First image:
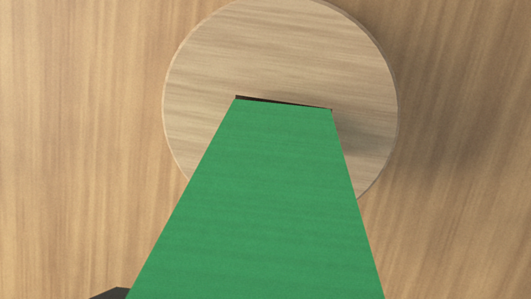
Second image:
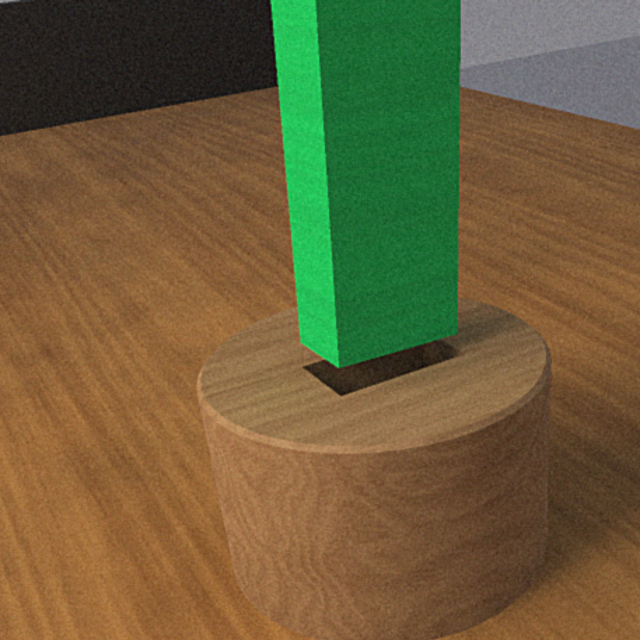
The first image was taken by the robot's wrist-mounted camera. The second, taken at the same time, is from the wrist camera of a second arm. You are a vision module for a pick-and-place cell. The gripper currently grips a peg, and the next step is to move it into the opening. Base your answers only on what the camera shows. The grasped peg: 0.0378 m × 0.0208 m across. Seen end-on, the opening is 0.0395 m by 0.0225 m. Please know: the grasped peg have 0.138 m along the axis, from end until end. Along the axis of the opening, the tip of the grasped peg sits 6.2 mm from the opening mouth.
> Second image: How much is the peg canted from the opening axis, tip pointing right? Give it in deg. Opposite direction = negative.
-2
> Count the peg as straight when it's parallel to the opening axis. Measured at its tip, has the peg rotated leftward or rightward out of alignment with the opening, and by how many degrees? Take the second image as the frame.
Leftward, 2°
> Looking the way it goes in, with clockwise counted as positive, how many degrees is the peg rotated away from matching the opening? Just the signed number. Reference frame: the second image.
-2
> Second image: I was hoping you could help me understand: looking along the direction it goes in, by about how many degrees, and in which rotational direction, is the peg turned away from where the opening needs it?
2° counterclockwise
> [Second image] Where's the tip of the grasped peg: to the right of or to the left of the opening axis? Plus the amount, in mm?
0.6 mm left
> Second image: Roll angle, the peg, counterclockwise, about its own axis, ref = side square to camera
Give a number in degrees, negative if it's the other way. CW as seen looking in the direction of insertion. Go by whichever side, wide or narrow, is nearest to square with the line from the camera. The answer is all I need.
31
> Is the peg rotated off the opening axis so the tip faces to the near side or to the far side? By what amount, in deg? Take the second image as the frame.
1° to the near side
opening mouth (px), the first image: (280, 128)
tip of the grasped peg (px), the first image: (279, 129)
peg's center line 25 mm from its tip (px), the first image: (276, 149)
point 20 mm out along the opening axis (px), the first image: (275, 143)
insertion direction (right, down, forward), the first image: [0.11, -0.32, 0.94]
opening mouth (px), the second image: (383, 360)
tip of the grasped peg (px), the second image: (379, 338)
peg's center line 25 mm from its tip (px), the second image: (376, 247)
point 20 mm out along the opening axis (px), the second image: (378, 291)
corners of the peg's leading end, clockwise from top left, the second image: (300, 342), (415, 311), (457, 333), (339, 368)
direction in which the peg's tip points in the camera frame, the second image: [0.03, 0.84, 0.54]
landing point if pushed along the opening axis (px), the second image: (381, 358)
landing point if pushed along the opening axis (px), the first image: (280, 125)
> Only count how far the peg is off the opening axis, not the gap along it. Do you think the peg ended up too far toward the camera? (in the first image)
Yes
